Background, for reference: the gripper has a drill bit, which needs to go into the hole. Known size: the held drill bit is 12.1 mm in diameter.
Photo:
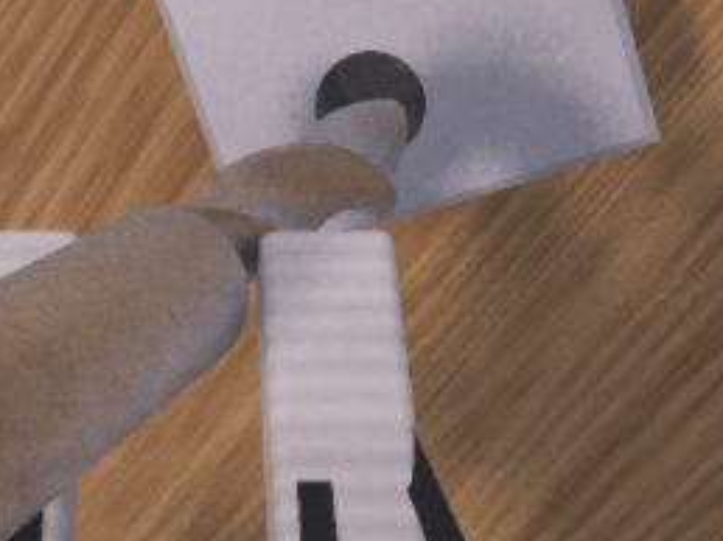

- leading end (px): (376, 153)
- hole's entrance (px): (369, 106)
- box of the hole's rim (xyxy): [314, 50, 425, 160]
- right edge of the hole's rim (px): (425, 108)
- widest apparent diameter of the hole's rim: 111 px
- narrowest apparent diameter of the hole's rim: 109 px
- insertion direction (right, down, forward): [0.17, -0.36, 0.92]
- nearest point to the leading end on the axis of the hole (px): (364, 129)
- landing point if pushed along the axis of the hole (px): (381, 128)

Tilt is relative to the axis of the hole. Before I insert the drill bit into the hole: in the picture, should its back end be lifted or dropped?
Dropped

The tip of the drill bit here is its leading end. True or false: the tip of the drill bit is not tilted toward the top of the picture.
True

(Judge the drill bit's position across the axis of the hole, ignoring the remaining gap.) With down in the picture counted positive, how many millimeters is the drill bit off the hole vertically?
2.5 mm

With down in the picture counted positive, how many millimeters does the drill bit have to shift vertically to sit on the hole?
-2.5 mm
